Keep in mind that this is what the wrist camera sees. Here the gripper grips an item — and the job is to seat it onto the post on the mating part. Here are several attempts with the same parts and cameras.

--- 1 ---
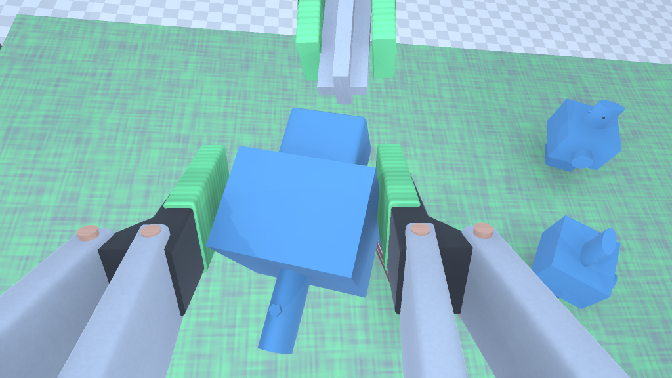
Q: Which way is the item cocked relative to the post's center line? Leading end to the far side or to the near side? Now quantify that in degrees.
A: 1.5 degrees to the near side
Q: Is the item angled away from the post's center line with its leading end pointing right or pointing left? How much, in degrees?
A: 9.4 degrees right
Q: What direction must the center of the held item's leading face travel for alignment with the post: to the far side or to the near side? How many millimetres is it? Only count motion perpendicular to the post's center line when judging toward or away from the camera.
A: 5.9 mm to the near side
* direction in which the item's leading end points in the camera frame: [0.23, -0.92, 0.31]

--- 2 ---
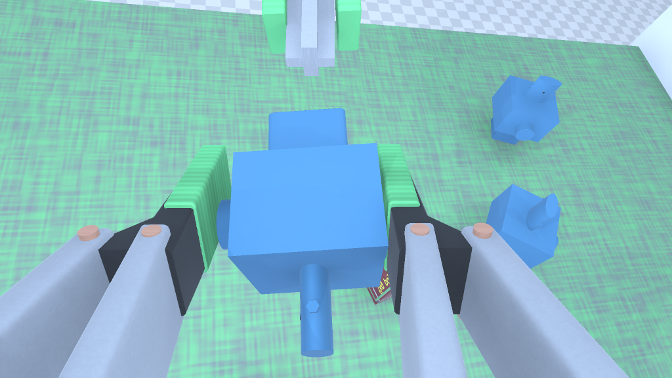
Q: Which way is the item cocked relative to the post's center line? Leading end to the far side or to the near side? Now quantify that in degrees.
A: 8.5 degrees to the far side
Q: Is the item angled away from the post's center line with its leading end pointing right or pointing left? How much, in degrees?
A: 2.3 degrees left
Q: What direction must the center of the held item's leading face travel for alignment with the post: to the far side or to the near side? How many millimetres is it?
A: 8.7 mm to the near side
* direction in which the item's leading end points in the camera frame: [-0.06, -0.90, 0.44]

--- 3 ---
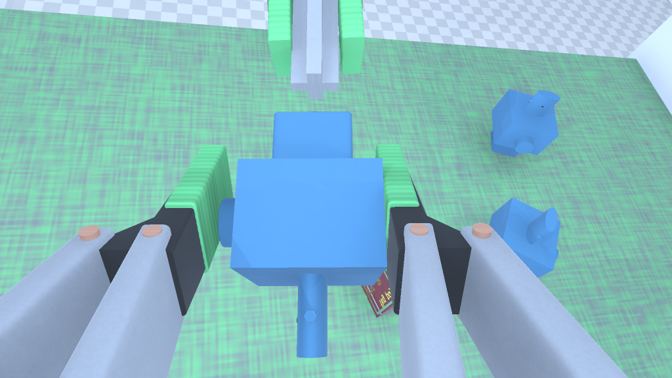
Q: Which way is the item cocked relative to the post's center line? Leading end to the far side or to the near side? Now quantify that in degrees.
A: 0.0 degrees
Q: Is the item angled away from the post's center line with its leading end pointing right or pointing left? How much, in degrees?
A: 0.0 degrees
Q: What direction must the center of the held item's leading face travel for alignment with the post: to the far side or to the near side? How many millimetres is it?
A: 0.0 mm
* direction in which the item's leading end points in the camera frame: [-0.01, -0.95, 0.32]

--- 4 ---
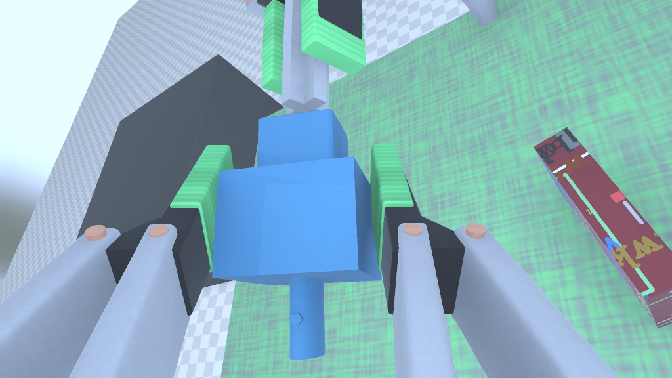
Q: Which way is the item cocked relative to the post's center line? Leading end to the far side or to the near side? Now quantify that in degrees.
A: 2.7 degrees to the near side
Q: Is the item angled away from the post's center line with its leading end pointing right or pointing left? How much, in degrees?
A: 1.7 degrees left
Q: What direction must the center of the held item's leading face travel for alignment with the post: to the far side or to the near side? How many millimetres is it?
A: 0.1 mm to the far side
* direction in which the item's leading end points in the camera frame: [-0.03, -0.96, 0.27]

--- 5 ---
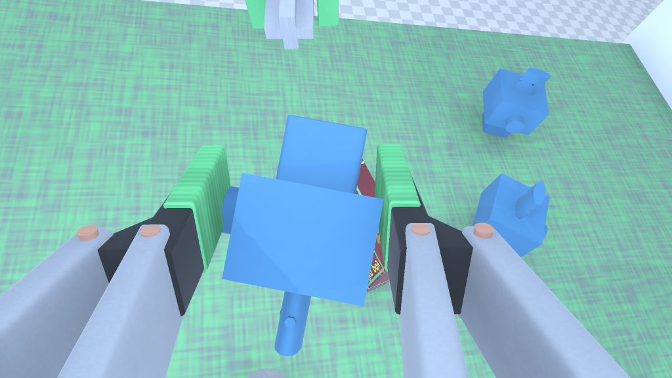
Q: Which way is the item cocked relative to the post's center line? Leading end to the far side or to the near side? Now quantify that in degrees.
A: 18.9 degrees to the near side
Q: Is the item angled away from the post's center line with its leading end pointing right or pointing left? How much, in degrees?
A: 9.6 degrees right
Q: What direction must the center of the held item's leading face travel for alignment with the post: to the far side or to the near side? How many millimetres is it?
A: 1.7 mm to the near side
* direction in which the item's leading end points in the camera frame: [0.18, -0.98, 0.01]
